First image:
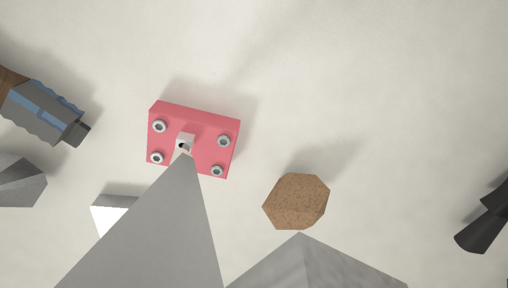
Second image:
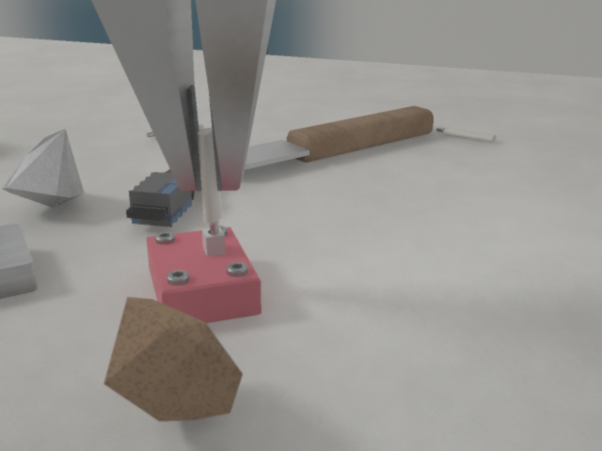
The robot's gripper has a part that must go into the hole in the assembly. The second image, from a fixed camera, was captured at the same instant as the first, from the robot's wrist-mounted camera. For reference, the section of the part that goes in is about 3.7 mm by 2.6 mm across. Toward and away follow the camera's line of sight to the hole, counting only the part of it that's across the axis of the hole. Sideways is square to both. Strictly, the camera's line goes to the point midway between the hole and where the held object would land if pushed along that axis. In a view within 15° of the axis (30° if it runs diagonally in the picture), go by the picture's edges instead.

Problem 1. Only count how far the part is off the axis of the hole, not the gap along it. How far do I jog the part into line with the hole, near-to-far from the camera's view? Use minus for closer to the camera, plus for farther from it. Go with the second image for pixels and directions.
+1.3 mm

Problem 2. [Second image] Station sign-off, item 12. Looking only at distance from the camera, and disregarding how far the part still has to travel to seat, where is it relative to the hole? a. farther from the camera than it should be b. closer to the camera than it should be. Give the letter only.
b

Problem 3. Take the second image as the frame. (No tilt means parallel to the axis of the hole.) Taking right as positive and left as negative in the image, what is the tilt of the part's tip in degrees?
2°

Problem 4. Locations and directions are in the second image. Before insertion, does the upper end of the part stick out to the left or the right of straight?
left

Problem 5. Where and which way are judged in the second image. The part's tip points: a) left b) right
b

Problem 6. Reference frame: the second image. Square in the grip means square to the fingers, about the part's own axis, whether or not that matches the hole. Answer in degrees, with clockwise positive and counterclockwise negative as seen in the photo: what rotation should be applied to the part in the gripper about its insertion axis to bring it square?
-11°

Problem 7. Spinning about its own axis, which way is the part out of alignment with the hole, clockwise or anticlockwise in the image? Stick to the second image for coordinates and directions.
It's out clockwise.

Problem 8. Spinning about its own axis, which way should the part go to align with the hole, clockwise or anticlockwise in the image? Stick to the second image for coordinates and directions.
It should go anticlockwise.

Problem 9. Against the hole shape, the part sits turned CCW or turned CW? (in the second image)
CW

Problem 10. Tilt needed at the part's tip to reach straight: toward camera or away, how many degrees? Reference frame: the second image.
Toward, 3°
